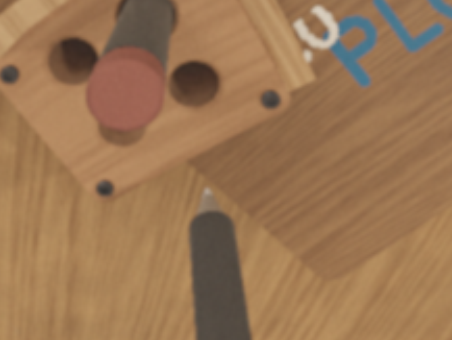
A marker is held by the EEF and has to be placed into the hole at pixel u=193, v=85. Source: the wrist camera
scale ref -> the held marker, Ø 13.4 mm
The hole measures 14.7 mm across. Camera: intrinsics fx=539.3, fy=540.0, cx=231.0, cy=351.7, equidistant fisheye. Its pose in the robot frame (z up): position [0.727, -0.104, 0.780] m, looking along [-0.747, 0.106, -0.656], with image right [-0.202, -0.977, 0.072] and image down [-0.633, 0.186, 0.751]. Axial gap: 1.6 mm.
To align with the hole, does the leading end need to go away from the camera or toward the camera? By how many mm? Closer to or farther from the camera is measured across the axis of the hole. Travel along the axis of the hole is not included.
Toward, 34.4 mm

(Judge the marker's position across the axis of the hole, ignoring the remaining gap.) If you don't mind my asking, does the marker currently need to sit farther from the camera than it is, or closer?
closer

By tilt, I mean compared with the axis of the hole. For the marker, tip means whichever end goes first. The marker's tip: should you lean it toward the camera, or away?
away

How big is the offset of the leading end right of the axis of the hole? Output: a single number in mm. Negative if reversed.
2.2

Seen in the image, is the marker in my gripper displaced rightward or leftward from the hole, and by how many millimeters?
Rightward, 2.2 mm

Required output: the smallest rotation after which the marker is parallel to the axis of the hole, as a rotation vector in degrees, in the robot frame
[-1, 4, 0]

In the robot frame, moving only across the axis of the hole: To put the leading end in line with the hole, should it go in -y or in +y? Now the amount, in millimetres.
-y, 4.1 mm

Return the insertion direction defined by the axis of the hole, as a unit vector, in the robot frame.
[0.00, 0.00, -1.00]

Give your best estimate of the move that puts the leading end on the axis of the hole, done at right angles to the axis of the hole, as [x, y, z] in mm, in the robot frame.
[34.3, -4.1, 0.0]
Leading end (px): [207, 190]
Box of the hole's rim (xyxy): [167, 61, 219, 108]
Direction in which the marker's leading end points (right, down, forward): [-0.10, -0.80, 0.60]
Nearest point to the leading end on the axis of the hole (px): [193, 87]
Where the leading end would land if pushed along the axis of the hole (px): [207, 187]
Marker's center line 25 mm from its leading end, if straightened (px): [210, 237]
